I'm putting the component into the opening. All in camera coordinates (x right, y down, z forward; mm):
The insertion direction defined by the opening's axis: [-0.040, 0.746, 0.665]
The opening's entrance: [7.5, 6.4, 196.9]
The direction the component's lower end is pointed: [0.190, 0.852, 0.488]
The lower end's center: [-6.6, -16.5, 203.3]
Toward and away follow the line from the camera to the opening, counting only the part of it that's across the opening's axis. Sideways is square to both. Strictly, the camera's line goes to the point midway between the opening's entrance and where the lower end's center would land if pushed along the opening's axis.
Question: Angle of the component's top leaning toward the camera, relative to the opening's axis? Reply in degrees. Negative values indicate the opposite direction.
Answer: -12

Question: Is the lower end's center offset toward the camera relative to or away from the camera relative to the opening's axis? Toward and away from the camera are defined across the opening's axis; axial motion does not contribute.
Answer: away

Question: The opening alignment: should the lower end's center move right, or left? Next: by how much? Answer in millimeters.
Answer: right, 15 mm

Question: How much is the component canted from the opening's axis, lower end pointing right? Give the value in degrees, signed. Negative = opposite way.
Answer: 14
